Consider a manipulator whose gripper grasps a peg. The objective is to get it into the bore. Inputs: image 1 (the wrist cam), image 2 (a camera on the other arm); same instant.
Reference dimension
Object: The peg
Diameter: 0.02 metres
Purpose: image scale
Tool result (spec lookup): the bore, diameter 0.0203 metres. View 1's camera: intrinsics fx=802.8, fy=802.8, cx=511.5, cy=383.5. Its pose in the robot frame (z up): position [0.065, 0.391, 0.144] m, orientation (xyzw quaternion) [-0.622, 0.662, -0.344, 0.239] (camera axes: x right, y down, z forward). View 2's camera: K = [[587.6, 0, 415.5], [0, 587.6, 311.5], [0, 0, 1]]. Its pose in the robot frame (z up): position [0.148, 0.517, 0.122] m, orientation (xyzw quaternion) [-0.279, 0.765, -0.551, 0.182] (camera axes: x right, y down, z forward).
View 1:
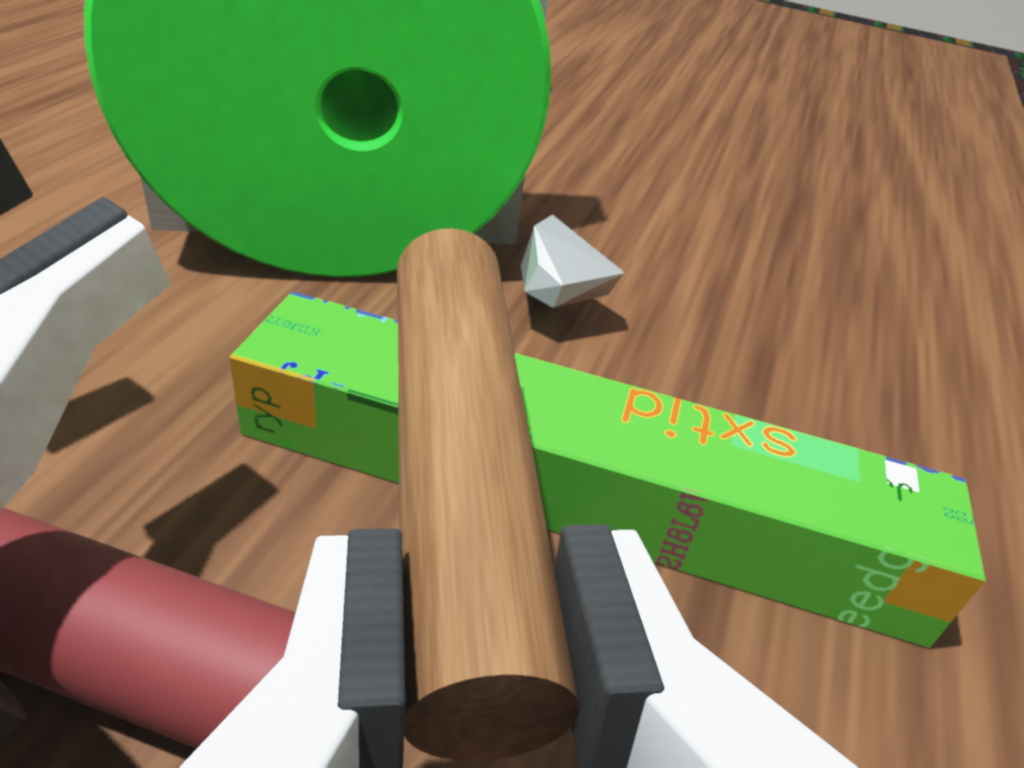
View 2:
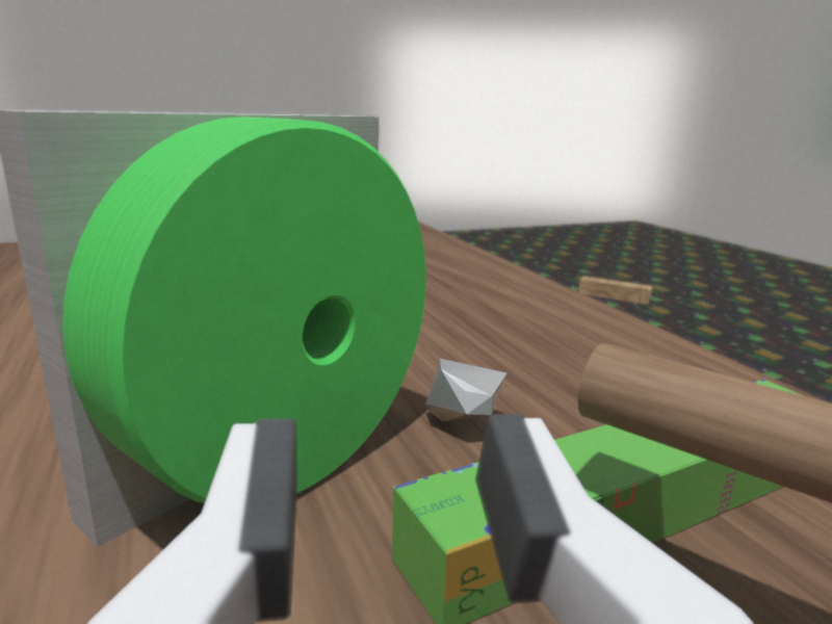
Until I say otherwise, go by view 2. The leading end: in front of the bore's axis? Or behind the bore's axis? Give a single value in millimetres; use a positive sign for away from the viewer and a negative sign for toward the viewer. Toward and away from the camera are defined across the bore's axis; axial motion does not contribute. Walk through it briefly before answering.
View 2: leading end at (594, 380), bore at (329, 330)
View 1: leading end at (448, 273), bore at (359, 110)
Let g be the gap along the axis, d the offset away from view 2's camera, and s the offset downward in view 2
s ≈ -10.1 mm
In view 2 it looks 68.8 mm out along the axis: 0.73 g + 0.68 d + 0.03 s = 68.8
In view 1 it looks 19.1 mm across the axis (right is positive): 0.92 d - 0.39 s = 19.1
Solving: g = 79.3 mm, d = 16.5 mm
Answer: 16.5

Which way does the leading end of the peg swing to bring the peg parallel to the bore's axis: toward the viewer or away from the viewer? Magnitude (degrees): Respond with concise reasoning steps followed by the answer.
If it were straight, the peg would be seen about 72° from end-on
It's seen about 72° from end-on
Its tail end leans 72 - 72 = 0°
Answer: 0°
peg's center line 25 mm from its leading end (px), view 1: (456, 354)
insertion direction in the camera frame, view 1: [-0.11, -0.66, 0.74]
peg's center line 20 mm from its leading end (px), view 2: (673, 404)
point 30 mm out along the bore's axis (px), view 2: (402, 355)
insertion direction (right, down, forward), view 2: [-0.78, -0.23, 0.59]
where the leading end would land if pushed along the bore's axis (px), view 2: (371, 311)
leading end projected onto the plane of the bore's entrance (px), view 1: (432, 109)
